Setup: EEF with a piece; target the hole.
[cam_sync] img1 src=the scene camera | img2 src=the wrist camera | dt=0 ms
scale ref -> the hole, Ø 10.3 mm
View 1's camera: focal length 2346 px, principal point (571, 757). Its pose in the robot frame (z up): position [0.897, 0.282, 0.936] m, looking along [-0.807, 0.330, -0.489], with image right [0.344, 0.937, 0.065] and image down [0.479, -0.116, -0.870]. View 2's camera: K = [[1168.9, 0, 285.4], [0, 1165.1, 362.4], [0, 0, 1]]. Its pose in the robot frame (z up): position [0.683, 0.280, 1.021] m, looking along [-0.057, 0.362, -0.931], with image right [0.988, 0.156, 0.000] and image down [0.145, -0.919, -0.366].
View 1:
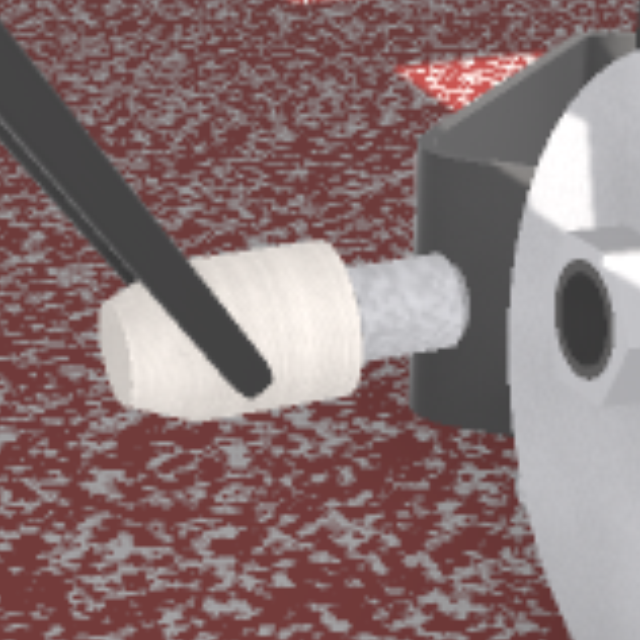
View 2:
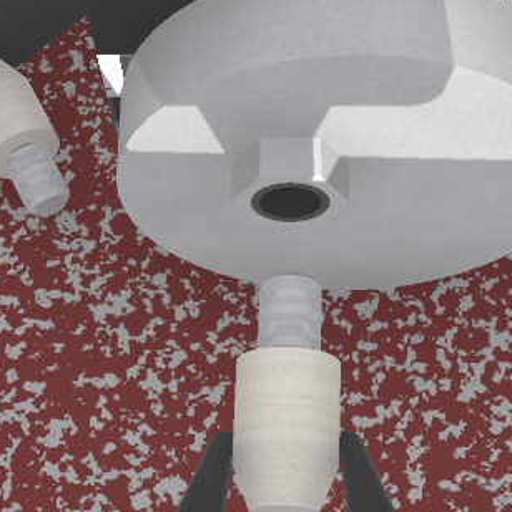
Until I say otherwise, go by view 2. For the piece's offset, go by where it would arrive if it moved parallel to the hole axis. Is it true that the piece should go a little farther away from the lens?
Yes
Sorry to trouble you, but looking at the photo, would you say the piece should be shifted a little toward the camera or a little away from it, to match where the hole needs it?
away
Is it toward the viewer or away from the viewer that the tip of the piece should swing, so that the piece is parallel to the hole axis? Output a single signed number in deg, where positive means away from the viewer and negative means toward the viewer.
3
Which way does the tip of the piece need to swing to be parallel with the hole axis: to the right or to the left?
left
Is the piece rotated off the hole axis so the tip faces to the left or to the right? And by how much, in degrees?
2 deg right
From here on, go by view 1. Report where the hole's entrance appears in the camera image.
(583, 319)
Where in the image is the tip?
(456, 298)
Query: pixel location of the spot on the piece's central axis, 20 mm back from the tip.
(276, 327)
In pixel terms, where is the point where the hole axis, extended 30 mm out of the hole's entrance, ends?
(329, 350)
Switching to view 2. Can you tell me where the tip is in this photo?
(291, 278)
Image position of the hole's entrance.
(290, 202)
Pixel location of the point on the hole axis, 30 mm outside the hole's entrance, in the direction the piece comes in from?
(290, 373)
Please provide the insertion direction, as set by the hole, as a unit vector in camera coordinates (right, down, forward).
[0.00, -0.93, 0.37]
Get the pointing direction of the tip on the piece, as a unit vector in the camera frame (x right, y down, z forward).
[0.03, -0.95, 0.31]
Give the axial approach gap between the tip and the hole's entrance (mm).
15.7
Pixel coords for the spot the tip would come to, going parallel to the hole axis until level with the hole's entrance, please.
(291, 190)
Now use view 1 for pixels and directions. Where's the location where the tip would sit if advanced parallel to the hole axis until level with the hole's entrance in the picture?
(586, 283)
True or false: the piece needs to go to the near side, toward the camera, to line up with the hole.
False
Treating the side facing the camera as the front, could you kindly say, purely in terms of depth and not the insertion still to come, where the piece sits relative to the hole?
In front of it
